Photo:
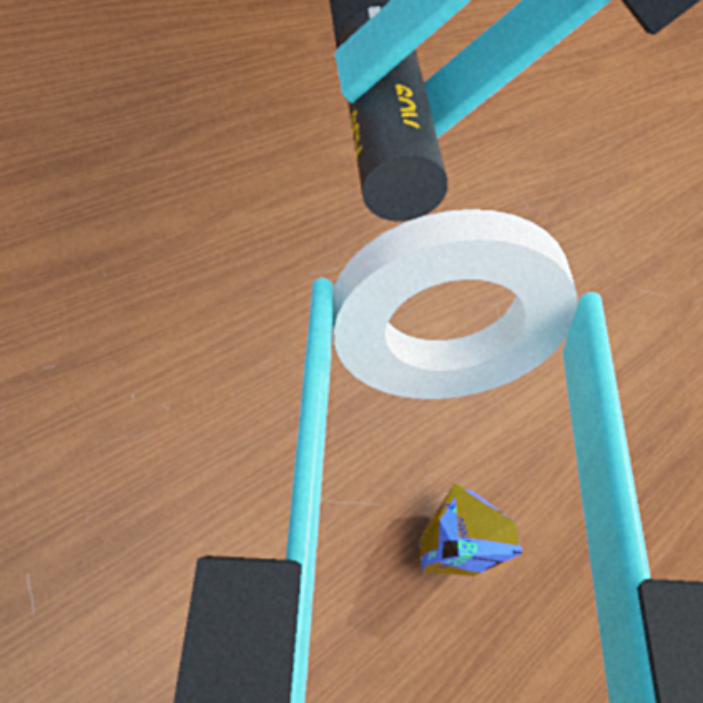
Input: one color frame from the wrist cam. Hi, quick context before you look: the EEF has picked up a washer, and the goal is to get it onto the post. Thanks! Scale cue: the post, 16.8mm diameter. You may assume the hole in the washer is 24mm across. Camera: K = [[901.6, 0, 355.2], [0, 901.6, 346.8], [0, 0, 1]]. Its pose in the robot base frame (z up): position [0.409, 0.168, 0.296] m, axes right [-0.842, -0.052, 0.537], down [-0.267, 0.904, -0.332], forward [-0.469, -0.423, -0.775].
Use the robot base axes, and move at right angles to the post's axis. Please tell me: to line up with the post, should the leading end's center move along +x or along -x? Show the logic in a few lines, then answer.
Move right ≈ -3.8 mm, along [-0.72, -0.19, 0.67]
Move farther from the camera ≈ -1.6 mm, along [-0.70, 0.20, -0.69]
x: -3.8 × -0.72 + -1.6 × -0.7 = 3.9 mm
Answer: +x
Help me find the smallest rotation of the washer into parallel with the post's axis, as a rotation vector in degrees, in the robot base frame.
[0, 0, 0]
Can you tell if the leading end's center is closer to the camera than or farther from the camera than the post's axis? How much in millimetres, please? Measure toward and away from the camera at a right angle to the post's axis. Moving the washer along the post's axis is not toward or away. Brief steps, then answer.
Leading end at (449, 297), post at (405, 189)
Gap along the axis ≈ 27.7 mm
Pushed straight on, it lands at (425, 191)
Its miss has a component of 6.0 px farther from the camera
Scale that way ≈ 3.86 px/mm
Offset = 6.0 / 3.86 = 1.6 mm
Answer: 1.6 mm farther
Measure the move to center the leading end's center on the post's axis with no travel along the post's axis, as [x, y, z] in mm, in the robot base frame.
[3.8, 0.4, -1.5]
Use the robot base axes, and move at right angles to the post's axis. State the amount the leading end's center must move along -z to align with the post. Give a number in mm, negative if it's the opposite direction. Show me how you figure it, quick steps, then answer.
Move right ≈ -3.8 mm, along [-0.72, -0.19, 0.67]
Move farther from the camera ≈ -1.6 mm, along [-0.70, 0.20, -0.69]
z: -3.8 × 0.67 + -1.6 × -0.69 = -1.4 mm
Answer: 1.4
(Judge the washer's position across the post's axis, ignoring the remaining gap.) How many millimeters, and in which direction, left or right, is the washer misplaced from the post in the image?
3.8 mm, right
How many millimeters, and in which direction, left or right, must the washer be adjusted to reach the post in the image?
3.8 mm, left
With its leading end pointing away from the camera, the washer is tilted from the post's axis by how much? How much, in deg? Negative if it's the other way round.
0
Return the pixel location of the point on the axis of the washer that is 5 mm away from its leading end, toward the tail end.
(453, 319)
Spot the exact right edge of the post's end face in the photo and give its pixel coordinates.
(447, 180)
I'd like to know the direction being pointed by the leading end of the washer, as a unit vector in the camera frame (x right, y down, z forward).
[-0.10, -0.78, 0.62]
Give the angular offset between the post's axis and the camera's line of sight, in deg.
42
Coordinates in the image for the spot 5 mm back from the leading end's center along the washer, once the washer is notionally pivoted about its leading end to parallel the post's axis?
(453, 319)
